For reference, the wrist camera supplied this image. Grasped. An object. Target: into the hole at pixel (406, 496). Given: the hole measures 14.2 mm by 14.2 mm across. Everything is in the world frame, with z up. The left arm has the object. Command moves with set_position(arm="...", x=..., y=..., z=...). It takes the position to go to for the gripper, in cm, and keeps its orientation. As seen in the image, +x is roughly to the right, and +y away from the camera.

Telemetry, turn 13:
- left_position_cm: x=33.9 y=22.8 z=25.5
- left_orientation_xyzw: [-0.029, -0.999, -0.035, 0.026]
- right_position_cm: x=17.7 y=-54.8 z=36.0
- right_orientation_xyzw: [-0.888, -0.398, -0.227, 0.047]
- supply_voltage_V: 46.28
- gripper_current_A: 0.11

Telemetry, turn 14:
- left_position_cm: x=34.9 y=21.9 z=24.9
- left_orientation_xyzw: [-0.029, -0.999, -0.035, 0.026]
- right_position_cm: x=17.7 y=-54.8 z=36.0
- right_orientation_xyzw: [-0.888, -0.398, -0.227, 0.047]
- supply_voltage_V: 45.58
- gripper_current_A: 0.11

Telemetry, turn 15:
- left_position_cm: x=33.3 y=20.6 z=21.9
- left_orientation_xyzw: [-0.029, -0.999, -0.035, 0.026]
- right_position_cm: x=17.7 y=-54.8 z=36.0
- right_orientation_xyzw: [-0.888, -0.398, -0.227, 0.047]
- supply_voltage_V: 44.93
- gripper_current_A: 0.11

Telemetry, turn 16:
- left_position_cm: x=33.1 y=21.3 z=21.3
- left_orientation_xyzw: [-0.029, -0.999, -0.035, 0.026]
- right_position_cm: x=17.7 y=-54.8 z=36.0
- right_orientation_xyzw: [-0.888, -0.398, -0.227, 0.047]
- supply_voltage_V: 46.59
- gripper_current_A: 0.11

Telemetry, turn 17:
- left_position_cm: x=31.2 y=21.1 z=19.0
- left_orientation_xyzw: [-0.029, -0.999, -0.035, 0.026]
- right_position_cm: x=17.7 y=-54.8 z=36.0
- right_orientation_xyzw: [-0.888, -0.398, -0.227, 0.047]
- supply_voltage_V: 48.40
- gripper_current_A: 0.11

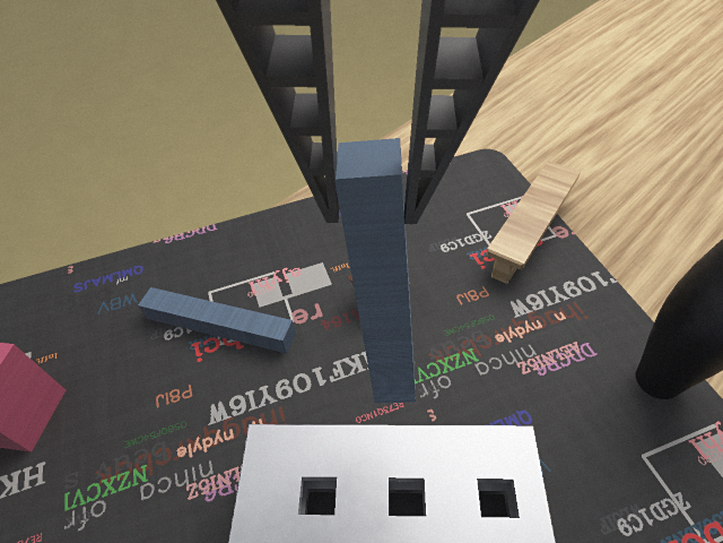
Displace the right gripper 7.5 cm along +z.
set_position(arm="right", x=17.7, y=-54.8, z=43.5)
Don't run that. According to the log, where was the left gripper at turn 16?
x=33.1 y=21.3 z=21.3
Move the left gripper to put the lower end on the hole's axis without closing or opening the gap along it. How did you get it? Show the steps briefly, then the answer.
Now at x=31.2 y=21.1 z=19.0
Move by x=0.3 y=-2.5 z=0.0
x: 31.2 + 0.3 = 31.5
y: 21.1 - 2.5 = 18.6
z: 19.0 + 0.0 = 19.0
Answer: set_position(arm="left", x=31.5, y=18.6, z=19.0)
